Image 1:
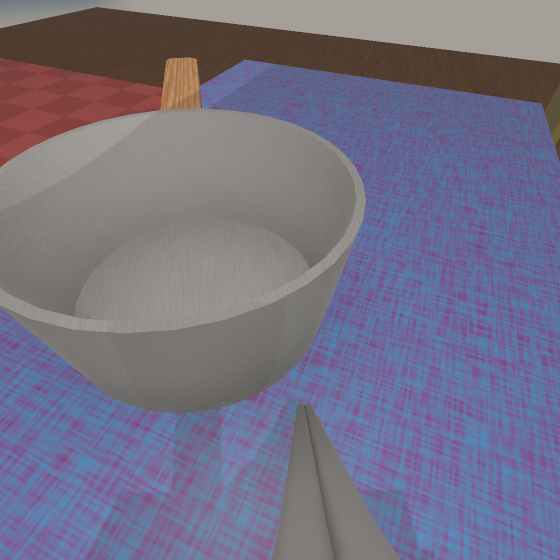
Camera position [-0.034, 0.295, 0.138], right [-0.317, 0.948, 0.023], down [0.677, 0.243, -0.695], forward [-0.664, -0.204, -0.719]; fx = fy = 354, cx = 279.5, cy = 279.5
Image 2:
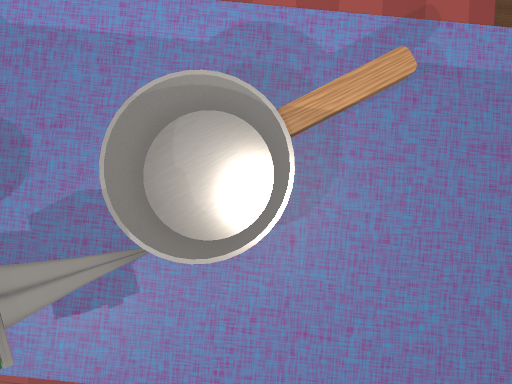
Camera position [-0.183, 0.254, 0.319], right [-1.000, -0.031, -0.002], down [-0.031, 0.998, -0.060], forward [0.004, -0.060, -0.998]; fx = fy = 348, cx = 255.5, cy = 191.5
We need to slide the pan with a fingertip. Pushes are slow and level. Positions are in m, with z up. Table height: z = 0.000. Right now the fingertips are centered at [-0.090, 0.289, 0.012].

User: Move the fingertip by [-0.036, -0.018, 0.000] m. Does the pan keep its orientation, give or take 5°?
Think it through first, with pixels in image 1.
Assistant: The push goes from [303, 413] to [286, 324].
In image 1, it goes mostly up.
The center of mass is at [193, 249]. Projected to the push's height, it's at [197, 269].
The push's line passes right of the center of mass.
Pushing up, right of the center of mass, turns it counterclockwise.
Answer: No
